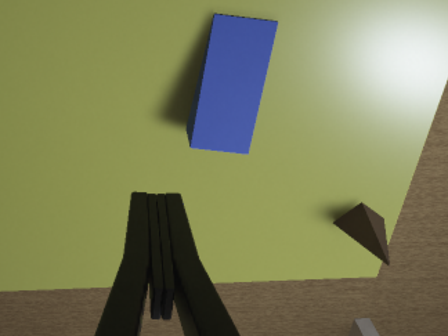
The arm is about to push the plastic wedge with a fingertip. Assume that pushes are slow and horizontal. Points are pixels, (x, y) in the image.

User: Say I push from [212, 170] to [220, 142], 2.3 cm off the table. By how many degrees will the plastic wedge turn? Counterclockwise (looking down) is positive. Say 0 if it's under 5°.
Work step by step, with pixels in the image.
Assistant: In the image, it goes mostly up.
The center of mass is at [226, 100]. Projected to the push's height, it's at [229, 108].
The push's line passes through the center of mass.
Pushing up, through the center of mass, slides it with almost no turn.
Answer: 0
